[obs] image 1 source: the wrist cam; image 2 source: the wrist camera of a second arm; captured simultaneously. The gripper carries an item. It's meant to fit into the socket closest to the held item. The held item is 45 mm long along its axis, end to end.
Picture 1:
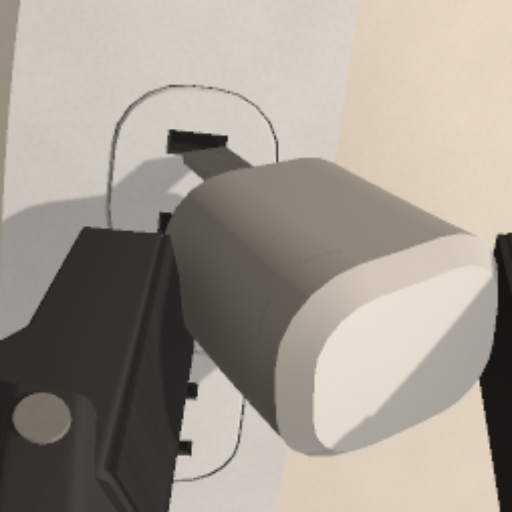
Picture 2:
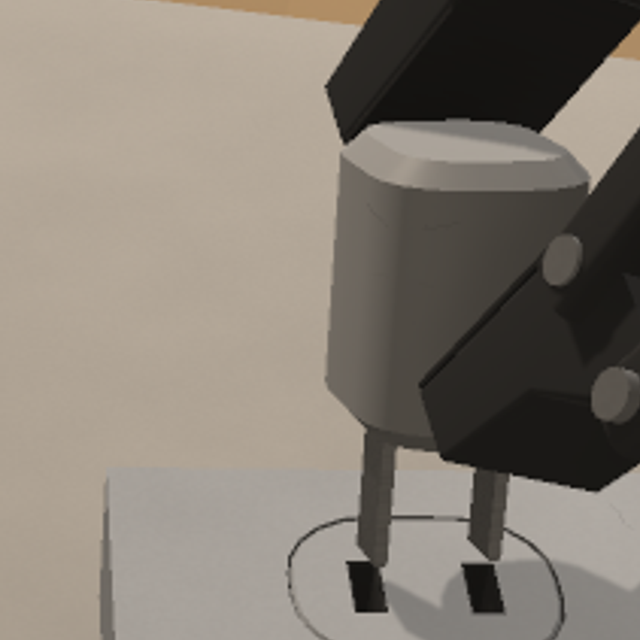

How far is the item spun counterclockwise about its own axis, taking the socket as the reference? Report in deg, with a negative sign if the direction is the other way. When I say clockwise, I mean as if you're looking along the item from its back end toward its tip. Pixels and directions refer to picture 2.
8
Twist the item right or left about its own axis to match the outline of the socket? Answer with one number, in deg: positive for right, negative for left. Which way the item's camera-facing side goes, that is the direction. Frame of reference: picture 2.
-8
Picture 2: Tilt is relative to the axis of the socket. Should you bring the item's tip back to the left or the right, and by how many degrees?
The left, 5°
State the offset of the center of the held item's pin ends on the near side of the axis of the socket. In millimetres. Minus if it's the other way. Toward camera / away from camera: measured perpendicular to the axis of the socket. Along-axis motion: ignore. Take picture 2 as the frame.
-1.5
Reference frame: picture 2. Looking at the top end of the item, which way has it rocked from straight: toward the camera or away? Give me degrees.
Away from the camera, 19°
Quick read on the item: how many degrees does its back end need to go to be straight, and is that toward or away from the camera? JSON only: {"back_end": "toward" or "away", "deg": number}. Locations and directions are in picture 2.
{"back_end": "toward", "deg": 19}
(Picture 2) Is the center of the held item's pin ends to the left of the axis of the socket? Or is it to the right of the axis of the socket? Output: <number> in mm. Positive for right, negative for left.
-0.4
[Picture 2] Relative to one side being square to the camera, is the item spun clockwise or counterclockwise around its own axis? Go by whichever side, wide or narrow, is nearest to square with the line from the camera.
Counterclockwise
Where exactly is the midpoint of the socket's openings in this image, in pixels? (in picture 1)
(191, 186)
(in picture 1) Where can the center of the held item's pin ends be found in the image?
(204, 195)
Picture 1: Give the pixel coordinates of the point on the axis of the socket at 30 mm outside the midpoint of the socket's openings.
(212, 283)
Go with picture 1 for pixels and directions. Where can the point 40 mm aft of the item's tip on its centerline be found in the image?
(380, 337)
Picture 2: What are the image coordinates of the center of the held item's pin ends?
(427, 555)
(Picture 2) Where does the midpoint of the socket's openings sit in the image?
(424, 587)
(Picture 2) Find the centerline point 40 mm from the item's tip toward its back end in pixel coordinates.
(460, 189)
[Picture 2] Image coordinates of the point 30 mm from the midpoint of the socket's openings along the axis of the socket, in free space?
(467, 363)
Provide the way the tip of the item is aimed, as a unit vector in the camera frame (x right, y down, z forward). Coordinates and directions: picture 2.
[-0.01, 0.92, 0.39]
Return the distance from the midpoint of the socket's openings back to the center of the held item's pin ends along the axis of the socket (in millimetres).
3.3 mm
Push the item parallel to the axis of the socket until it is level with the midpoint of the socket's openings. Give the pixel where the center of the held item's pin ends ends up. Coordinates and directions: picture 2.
(423, 577)
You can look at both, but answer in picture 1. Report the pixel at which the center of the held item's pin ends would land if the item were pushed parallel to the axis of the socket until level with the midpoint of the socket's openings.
(202, 187)
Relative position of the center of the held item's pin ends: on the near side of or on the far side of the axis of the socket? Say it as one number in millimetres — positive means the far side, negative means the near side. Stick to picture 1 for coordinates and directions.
0.5
